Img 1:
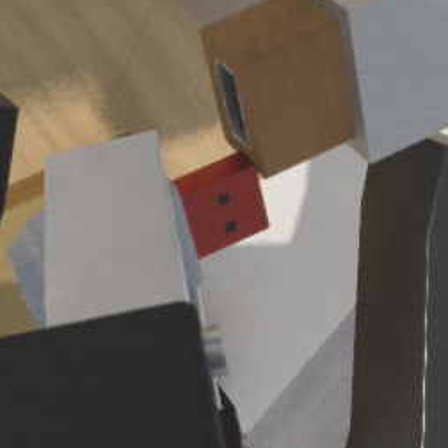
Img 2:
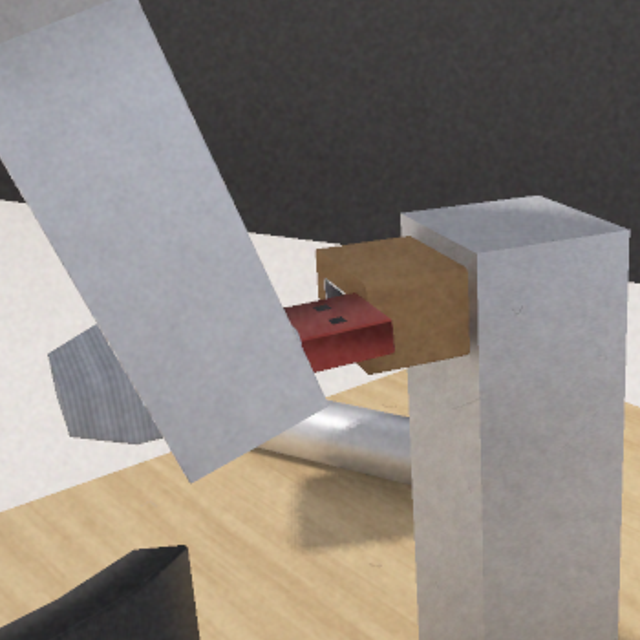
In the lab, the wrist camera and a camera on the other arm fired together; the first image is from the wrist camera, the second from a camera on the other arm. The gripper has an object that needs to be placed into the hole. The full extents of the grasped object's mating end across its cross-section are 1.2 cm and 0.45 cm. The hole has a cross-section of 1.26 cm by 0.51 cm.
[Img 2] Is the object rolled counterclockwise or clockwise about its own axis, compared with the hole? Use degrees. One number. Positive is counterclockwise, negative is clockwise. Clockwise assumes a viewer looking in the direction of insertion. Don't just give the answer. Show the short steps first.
Across its tip, its midline runs from (373, 304) to (377, 338)
Matched to the hole, that would run from (373, 304) to (377, 338)
So it's rolled about 0°
=> 0
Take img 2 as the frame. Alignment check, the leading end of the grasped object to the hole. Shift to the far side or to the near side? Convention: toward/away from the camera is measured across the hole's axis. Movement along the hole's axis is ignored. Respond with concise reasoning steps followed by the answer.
Img 2: tip at (375, 321), hole at (341, 309)
Img 1: tip at (256, 188), hole at (233, 104)
Let g be the gap along the axis, d the offset away from img 2's camera, and s the offset downward in img 2
s ≈ 2.3 mm
In img 2 it looks -3.8 mm out along the axis: 0.95 g + 0.3 d = -3.8
In img 1 it looks 12.4 mm across the axis (down is positive): -0.96 d - 0.28 s = 12.4
Solving: g = 0.3 mm, d = -13.6 mm
=> Far side
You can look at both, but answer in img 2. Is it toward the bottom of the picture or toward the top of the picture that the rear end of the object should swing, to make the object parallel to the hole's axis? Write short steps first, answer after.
Tip at (375, 321)
30 mm back along its center line: (121, 379)
If it were straight, that would be at (119, 367)
The difference has a component of 12.2 px toward the bottom of the picture
At about 9.08 px/mm, that's 12.2 / 9.08 = 1.3 mm
Its rear end leans asin(1.3 / 30) = 2° that way, so its tip points toward the top of the picture
=> Up
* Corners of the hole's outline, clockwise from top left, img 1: (216, 59), (233, 74), (249, 148), (232, 131)
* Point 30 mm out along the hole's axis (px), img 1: (37, 193)
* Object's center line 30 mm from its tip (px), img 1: (65, 273)
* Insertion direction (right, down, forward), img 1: [0.91, -0.41, 0.12]
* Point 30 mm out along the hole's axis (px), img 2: (107, 349)
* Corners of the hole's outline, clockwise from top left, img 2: (325, 279), (356, 304), (359, 341), (327, 313)
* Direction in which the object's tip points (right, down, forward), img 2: [0.87, -0.20, 0.45]
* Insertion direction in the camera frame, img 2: [0.88, -0.16, 0.45]
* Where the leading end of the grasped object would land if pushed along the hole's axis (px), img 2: (377, 321)
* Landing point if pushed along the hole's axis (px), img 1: (258, 188)
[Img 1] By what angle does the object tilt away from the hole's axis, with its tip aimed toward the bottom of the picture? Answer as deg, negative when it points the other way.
1
